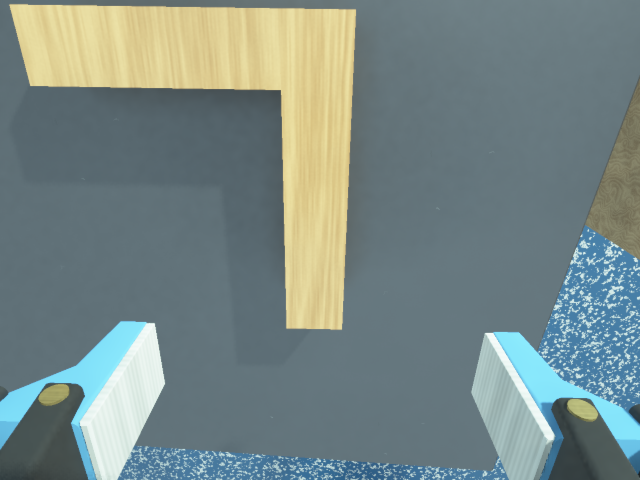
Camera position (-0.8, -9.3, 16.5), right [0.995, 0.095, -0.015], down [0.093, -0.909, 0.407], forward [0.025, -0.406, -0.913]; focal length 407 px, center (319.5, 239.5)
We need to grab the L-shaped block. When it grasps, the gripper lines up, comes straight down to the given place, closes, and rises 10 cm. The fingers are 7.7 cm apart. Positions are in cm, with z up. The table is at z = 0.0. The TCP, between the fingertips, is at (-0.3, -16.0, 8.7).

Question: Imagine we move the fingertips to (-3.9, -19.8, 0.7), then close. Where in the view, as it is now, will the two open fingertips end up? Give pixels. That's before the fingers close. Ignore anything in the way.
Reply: (150, 299) and (318, 304)

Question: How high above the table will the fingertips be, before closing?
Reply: 0.7 cm

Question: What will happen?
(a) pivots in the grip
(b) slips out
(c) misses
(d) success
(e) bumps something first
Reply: e
